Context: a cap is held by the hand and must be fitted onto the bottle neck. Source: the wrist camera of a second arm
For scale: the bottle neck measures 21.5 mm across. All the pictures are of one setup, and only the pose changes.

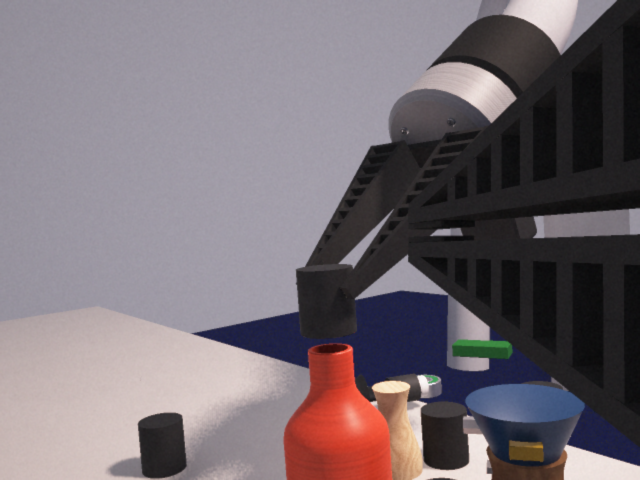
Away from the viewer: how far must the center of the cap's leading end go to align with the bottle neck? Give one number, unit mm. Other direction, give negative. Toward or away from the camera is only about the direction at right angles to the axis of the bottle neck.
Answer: 0.0
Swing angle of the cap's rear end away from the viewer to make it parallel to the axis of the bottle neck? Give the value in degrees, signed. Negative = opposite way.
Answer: 0
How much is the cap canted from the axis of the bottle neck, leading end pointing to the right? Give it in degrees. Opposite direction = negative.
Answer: 0
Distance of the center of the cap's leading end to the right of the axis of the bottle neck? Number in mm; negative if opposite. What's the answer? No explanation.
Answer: 0.0
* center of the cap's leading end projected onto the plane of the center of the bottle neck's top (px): [330, 348]
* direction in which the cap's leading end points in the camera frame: [0.07, 1.00, 0.06]

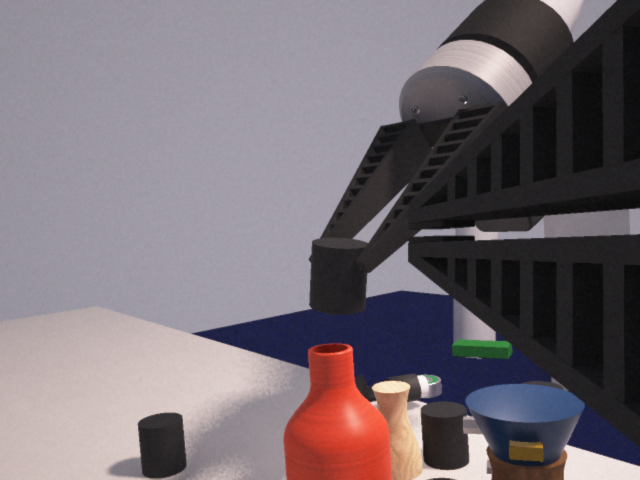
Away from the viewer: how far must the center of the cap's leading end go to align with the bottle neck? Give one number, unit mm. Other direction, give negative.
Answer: -3.7
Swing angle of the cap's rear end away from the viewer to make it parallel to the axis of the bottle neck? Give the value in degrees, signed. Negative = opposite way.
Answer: 7
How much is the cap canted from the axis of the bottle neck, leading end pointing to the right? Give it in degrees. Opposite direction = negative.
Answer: -7
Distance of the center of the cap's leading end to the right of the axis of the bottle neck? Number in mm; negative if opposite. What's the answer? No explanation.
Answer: 5.0
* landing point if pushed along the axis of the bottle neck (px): [339, 346]
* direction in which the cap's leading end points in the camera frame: [-0.05, 0.98, 0.18]

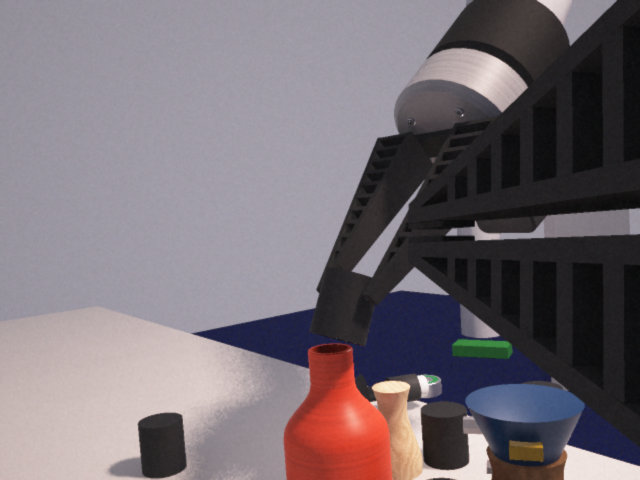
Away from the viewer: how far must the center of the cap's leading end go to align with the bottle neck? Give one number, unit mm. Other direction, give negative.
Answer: 4.2
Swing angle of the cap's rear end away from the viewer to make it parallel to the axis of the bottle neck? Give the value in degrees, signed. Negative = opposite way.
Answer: -14
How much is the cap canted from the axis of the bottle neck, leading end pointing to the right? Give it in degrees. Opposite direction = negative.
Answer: -18
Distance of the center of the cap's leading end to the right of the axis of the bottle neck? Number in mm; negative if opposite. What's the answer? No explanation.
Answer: 3.7
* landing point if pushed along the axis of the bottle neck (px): [337, 350]
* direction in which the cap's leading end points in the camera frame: [-0.25, 0.95, -0.17]

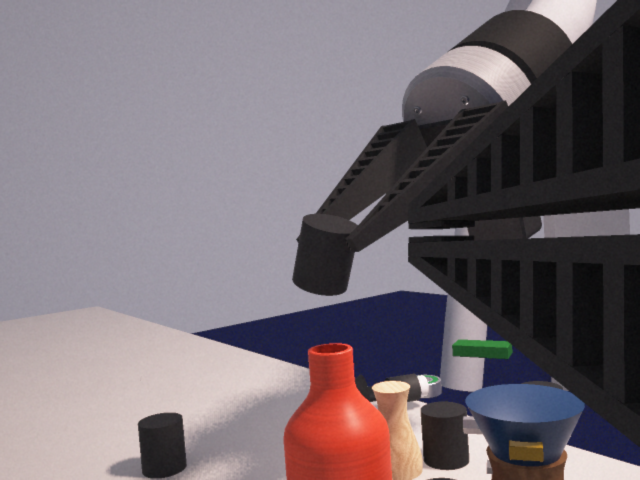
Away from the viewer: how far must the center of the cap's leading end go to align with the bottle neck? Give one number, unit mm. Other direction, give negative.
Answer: -5.2
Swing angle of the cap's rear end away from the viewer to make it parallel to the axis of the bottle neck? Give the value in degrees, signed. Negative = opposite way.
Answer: 16
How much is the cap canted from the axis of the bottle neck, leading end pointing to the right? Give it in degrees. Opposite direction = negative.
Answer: -14
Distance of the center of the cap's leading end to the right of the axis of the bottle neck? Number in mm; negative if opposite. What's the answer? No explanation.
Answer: -2.7
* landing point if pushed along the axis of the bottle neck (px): [324, 346]
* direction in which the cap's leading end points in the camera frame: [-0.18, 0.93, 0.32]

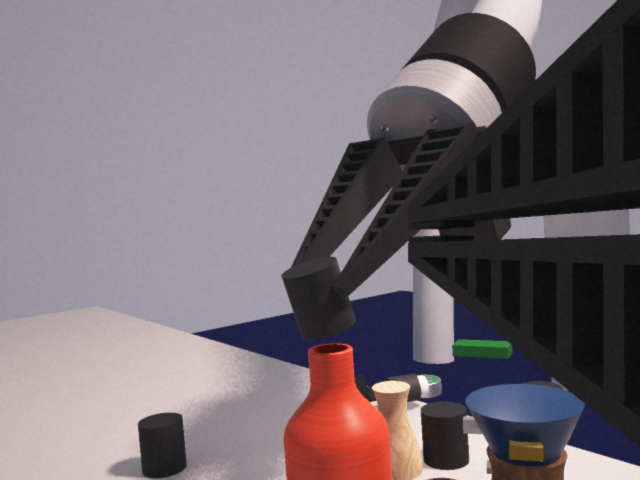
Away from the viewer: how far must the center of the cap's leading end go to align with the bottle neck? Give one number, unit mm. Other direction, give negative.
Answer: -0.1
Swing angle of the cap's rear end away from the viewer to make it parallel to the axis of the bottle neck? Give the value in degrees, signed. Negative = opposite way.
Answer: 8
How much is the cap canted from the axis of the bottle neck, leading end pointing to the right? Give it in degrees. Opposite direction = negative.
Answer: 13
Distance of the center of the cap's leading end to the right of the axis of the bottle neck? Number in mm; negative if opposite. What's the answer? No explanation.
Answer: 0.0
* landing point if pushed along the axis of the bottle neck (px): [329, 348]
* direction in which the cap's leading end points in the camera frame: [0.30, 0.94, 0.19]

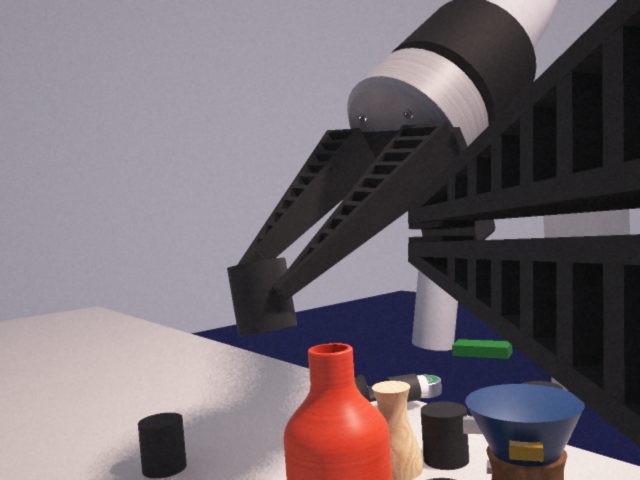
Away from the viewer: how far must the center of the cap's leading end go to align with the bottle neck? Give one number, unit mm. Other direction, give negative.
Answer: 12.1
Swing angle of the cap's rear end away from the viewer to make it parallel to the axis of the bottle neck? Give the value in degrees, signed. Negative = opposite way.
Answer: -9
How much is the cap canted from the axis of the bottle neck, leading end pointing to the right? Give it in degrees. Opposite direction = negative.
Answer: 6
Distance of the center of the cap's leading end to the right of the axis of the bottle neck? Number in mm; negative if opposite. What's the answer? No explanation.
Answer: -28.5
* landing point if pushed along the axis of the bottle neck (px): [270, 360]
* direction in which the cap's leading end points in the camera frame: [0.18, 0.98, -0.08]

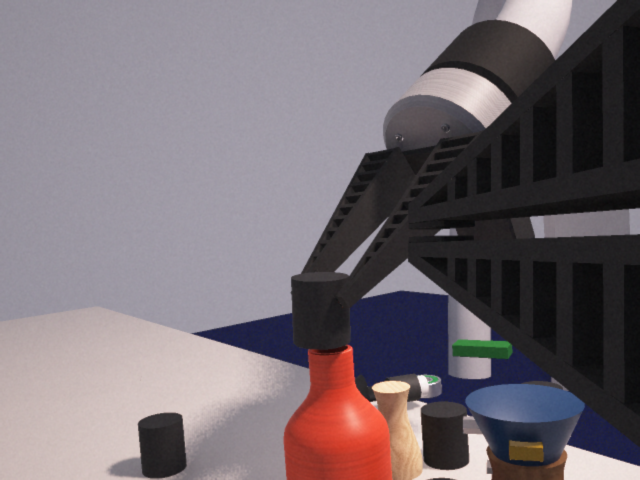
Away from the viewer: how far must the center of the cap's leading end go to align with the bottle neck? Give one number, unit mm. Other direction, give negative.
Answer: 3.1
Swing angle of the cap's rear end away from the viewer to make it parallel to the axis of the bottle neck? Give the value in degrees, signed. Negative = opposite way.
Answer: 3
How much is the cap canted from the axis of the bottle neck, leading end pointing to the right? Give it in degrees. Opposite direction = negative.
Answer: -2
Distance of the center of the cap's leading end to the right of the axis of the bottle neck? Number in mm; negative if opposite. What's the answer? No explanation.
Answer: -3.6
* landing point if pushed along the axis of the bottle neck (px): [322, 350]
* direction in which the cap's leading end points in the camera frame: [0.03, 0.99, 0.10]

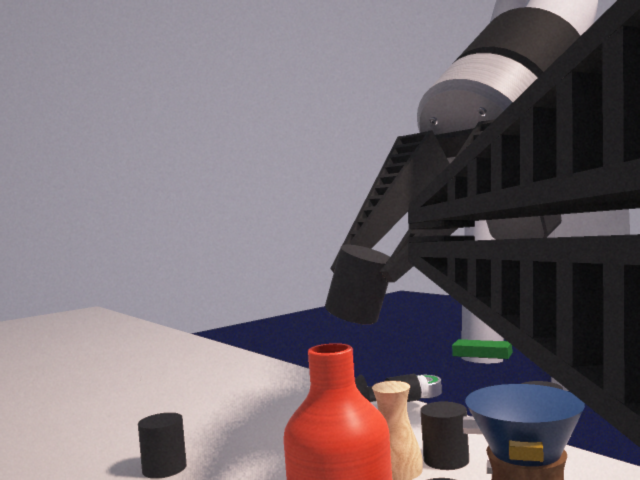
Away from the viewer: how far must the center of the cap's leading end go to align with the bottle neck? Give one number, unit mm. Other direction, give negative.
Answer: -11.1
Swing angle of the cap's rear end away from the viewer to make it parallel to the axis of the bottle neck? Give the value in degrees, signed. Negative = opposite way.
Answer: 9
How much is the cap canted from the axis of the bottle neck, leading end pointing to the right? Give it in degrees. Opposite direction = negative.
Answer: -19
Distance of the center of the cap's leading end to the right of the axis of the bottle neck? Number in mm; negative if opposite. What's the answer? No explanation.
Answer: 11.7
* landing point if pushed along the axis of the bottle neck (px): [353, 341]
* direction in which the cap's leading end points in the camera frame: [-0.25, 0.94, 0.21]
